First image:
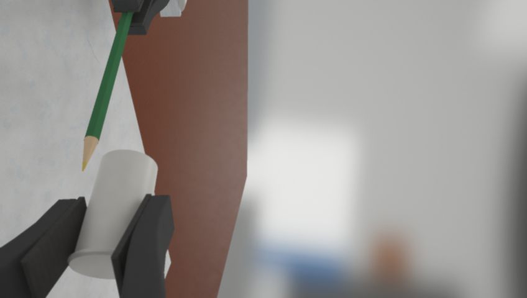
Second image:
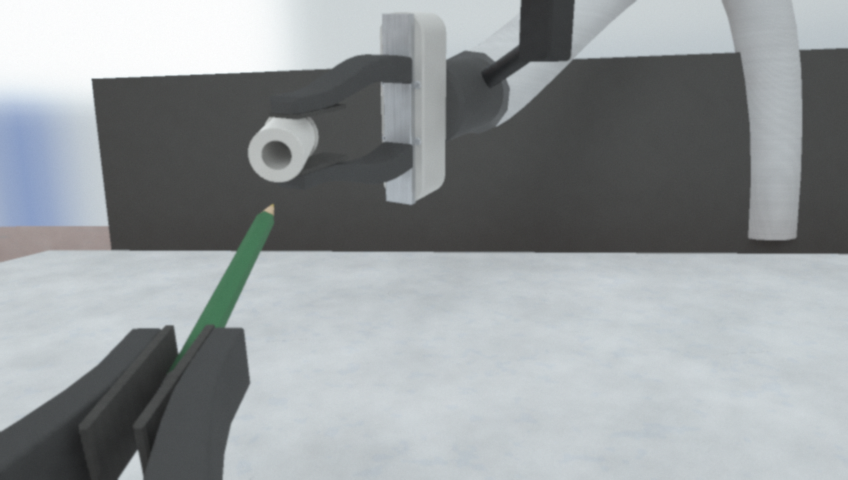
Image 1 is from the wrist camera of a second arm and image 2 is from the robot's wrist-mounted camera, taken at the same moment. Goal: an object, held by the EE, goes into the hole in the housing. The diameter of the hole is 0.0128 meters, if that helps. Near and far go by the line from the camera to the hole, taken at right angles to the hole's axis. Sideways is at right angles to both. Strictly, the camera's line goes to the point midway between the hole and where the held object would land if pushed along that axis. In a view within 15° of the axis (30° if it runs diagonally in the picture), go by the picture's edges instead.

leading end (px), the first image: (82, 170)
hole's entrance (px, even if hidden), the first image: (129, 165)
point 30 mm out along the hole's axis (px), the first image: (140, 115)
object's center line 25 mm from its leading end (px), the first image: (94, 128)
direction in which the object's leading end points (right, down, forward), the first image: [0.07, 0.79, -0.61]
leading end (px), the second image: (272, 205)
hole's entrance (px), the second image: (276, 155)
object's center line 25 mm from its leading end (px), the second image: (262, 225)
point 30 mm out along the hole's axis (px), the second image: (263, 172)
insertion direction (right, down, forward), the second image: [-0.07, -0.35, 0.93]
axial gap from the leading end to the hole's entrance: 0.5 mm
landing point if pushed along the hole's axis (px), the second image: (273, 204)
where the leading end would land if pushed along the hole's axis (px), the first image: (82, 171)
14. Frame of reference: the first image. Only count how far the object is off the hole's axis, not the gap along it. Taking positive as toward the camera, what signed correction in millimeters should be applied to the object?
+13.0 mm
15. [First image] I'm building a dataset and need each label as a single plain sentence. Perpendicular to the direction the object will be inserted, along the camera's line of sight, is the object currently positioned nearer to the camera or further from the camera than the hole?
It is positioned further from the camera.
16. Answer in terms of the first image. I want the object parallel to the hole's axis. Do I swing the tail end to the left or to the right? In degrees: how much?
1 degree right
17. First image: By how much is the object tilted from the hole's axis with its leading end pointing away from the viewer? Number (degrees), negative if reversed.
-1
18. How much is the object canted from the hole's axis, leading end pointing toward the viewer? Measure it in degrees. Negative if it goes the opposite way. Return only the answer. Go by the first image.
+1
